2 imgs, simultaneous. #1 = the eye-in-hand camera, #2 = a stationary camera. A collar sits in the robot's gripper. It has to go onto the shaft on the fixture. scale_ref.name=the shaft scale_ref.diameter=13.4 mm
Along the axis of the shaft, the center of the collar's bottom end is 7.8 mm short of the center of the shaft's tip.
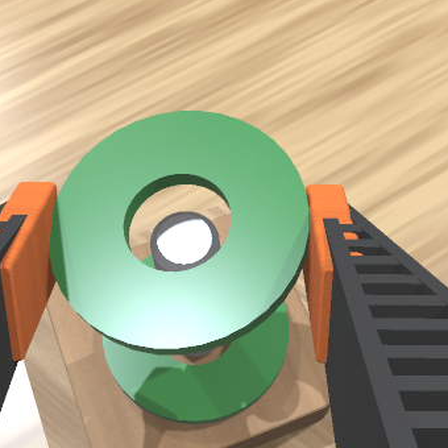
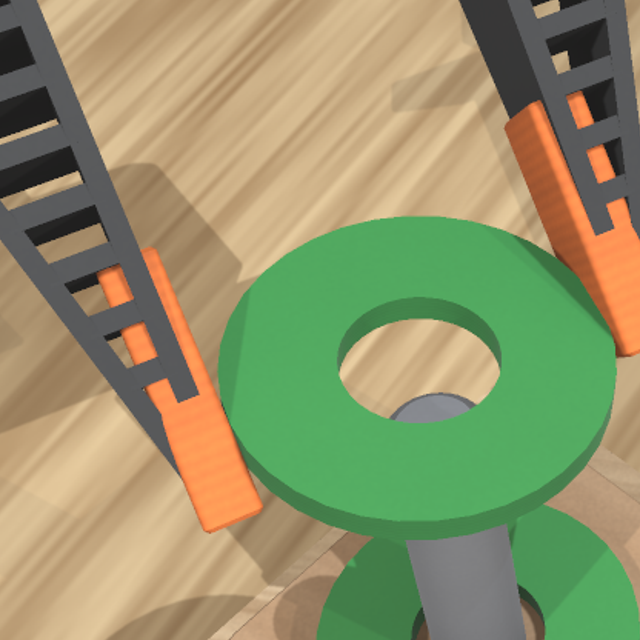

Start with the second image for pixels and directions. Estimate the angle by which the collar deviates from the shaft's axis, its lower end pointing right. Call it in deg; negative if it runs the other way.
-7
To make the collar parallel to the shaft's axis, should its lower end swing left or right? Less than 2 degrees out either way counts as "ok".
Right
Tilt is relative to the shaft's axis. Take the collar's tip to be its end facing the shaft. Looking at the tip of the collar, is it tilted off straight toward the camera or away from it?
Toward
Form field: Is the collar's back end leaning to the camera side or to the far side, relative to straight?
The back end leans 2° to the far side.
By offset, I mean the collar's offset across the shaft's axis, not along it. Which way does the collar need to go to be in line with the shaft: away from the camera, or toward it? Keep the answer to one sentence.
It needs to go toward the camera.
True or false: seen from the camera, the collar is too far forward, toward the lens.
False
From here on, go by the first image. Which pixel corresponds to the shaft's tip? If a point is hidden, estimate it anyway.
[184, 238]
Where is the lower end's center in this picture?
[181, 231]
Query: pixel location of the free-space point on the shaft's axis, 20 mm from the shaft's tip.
[178, 188]
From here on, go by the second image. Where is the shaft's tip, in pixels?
[434, 430]
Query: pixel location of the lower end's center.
[420, 379]
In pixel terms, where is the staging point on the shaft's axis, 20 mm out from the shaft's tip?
[413, 331]
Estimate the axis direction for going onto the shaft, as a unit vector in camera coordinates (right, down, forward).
[0.01, 0.61, 0.79]
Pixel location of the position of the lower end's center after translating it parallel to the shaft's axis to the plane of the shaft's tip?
[428, 417]
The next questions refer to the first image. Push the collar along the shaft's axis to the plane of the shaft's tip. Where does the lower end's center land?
[183, 249]
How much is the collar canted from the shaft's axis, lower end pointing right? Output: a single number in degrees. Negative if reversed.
7
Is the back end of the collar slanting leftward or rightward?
It slants leftward.
